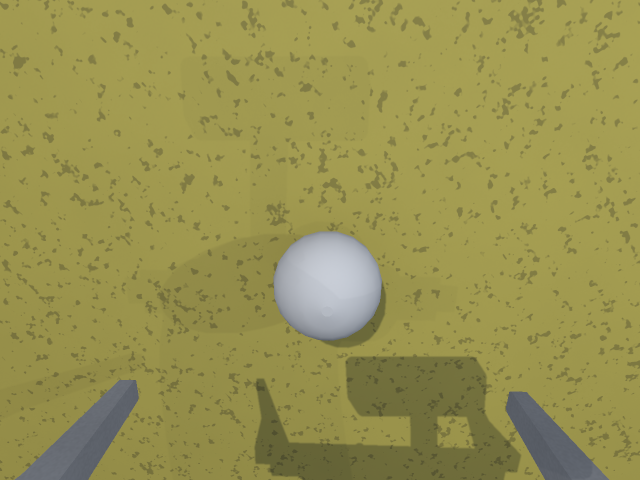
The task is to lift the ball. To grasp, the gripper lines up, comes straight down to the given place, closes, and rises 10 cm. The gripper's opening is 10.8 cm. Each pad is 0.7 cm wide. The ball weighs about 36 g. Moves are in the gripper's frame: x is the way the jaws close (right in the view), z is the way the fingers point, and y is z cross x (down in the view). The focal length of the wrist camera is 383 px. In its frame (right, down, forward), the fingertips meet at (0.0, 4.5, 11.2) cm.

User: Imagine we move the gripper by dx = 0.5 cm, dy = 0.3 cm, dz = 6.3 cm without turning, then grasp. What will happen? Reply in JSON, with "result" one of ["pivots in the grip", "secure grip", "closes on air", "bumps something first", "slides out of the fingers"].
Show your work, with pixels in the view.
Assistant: Open fingertips: (216, 297) and (456, 303)
Their height above the table: 2.8 cm
Way in: clear.
The fingers overlap it by 2.0 cm from their tips.
Width at the pads: 4.6 cm
Once gripped, the pads press on it about 10° from head-on.
Weight: about 36 g
Center of mass: (327, 284), 0.6 cm horizontally from the middle of where it's gripped
The pads can hold that.
Answer: {"result": "secure grip"}
